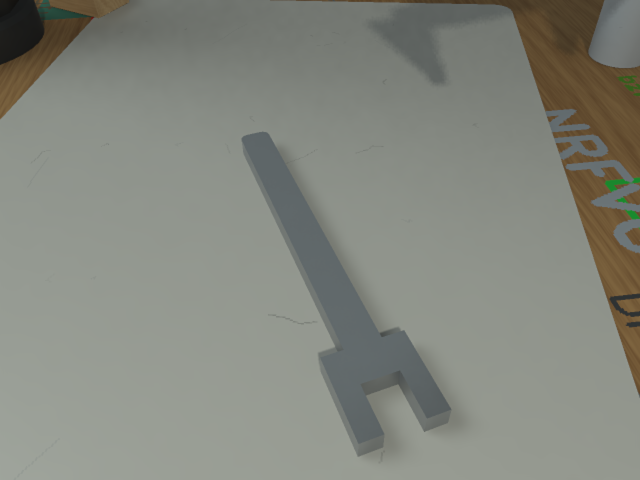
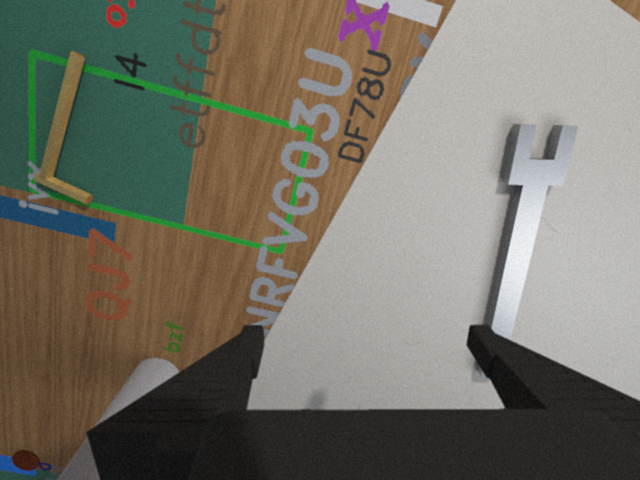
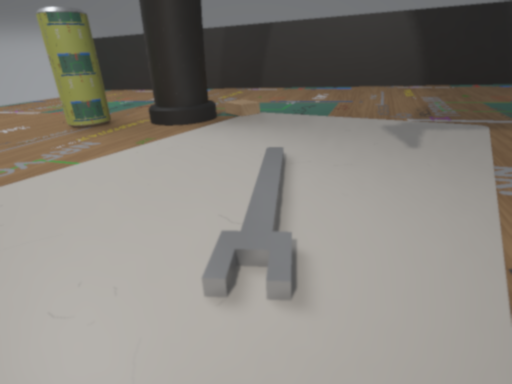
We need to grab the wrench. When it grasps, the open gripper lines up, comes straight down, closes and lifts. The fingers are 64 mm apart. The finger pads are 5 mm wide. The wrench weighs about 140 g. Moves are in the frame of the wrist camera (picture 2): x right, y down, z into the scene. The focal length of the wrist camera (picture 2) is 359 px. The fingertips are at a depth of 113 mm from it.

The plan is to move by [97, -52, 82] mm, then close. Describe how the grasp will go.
It's held firmly, and lifts cleanly.

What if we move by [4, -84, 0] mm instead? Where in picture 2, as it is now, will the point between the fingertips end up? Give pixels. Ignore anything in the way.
[377, 68]
